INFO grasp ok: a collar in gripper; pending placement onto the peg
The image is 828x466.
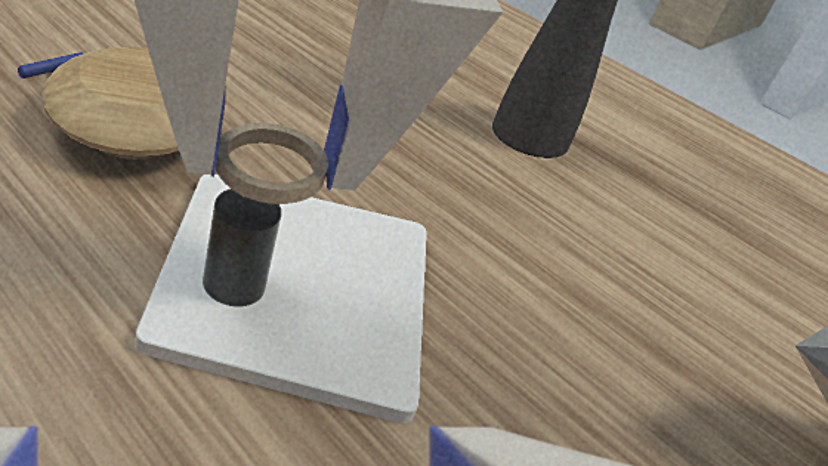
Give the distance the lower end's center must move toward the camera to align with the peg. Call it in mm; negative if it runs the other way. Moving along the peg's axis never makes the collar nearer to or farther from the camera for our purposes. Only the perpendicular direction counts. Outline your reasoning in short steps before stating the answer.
Lower end at (269, 169), peg at (248, 208)
Gap along the axis ≈ 13.9 mm
Pushed straight on, it lands at (261, 207)
Its miss has a component of 3.4 px away from the camera
Scale that way ≈ 2.18 px/mm
Offset = 3.4 / 2.18 = 1.6 mm
=> 1.6
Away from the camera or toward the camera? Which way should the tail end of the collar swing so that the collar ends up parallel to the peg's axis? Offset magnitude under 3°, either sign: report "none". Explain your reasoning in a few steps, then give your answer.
Lower end at (269, 169)
10 mm back along its center line: (275, 139)
If it were straight, that would be at (275, 139)
The difference has a component of 0.0 px away from the camera
At about 2.07 px/mm, that's 0.0 / 2.07 = 0.0 mm
Its tail end leans asin(0.0 / 10) = 0° that way
=> none
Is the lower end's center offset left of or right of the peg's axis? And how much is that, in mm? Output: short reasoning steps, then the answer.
Lower end at (269, 169), peg at (248, 208)
Gap along the axis ≈ 13.9 mm
Pushed straight on, it lands at (261, 207)
Its miss has a component of 13.3 px right
Scale that way ≈ 3.49 px/mm
Offset = 13.3 / 3.49 = 3.8 mm
=> 3.8 mm right
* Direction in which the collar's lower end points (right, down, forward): [-0.12, 0.79, 0.61]
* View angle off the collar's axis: 54°
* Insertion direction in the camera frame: [-0.12, 0.79, 0.61]
